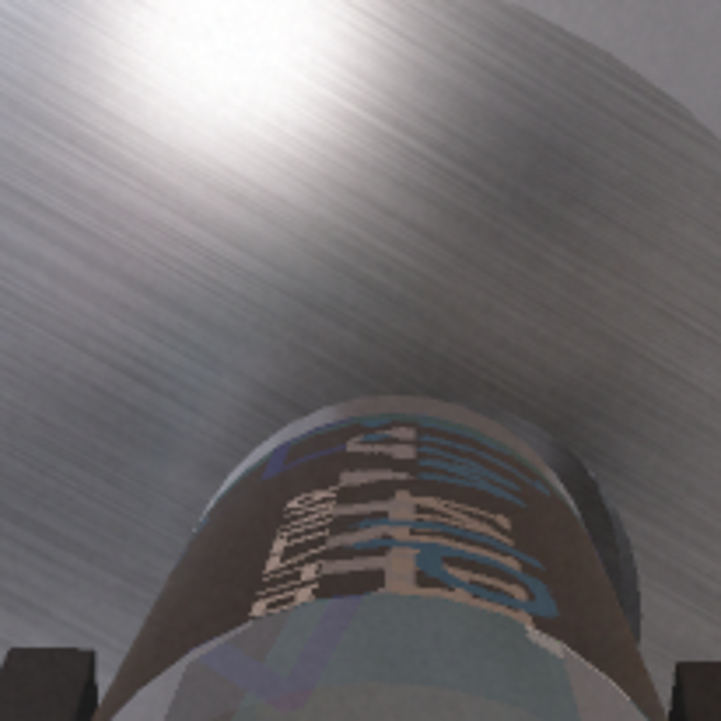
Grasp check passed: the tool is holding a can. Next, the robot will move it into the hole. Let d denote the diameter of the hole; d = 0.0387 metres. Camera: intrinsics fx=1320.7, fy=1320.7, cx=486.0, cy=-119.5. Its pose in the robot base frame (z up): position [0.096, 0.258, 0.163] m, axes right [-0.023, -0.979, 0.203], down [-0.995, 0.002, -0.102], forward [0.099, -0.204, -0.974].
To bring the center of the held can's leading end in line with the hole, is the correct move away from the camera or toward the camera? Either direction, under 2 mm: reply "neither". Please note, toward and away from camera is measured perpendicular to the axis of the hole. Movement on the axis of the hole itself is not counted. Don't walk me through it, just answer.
away

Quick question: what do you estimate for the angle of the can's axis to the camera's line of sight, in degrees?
19 deg

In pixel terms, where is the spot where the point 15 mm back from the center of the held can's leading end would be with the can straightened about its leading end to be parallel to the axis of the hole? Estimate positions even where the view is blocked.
(420, 709)

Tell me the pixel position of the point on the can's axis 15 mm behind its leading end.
(386, 693)

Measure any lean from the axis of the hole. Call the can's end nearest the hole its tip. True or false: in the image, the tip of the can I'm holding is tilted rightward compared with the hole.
True

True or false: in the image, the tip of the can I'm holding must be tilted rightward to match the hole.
False

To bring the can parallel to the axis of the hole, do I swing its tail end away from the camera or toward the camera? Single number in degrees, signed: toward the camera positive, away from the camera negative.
-7

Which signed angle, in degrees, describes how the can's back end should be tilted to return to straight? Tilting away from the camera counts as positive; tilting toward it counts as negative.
+7°

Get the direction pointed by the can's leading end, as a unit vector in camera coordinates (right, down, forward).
[-0.05, 0.18, 0.98]

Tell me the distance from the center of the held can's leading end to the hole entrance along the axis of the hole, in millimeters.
9 mm

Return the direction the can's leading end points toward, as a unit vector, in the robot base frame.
[-0.08, -0.15, -0.99]

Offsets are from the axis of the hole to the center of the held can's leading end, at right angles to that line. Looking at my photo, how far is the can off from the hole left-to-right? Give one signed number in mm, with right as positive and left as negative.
-2 mm

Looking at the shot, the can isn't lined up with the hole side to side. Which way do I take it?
Right

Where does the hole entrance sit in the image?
(426, 634)

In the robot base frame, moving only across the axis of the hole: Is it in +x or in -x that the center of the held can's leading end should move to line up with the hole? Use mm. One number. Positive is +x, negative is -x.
-6

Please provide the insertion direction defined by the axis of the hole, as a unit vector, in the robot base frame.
[0.00, 0.00, -1.00]

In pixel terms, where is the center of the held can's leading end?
(390, 613)
